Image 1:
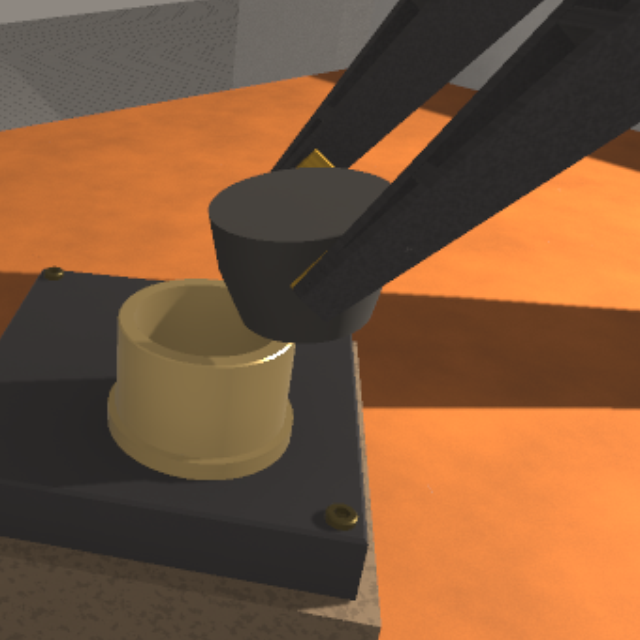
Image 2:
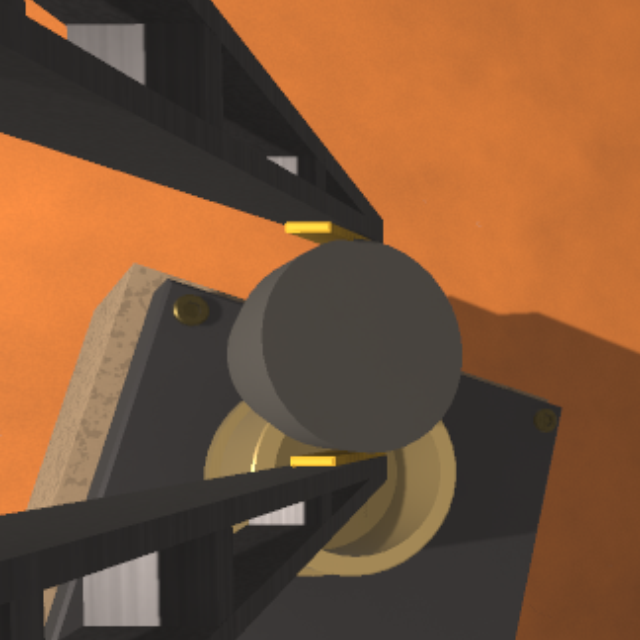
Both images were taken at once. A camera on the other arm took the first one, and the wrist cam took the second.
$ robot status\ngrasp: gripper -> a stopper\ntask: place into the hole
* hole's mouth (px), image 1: (206,318)
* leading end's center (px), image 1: (304,309)
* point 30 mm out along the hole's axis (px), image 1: (216,197)
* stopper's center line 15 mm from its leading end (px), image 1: (302,243)
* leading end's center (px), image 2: (302,359)
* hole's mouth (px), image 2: (362,473)
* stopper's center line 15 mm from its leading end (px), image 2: (344,351)
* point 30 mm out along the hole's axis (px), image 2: (425,472)
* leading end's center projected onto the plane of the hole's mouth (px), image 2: (279,367)
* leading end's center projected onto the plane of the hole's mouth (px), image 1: (296,366)
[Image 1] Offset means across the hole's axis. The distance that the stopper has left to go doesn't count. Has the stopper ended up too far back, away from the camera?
No
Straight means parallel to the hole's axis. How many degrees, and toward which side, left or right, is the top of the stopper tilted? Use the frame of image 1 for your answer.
8.9 degrees, left
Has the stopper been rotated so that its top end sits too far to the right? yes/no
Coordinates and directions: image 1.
no
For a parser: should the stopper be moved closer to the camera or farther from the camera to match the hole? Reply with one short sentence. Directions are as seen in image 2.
It should be moved farther from the camera.
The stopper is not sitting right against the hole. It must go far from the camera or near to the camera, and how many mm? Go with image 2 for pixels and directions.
Far from the camera, by 11.7 mm.
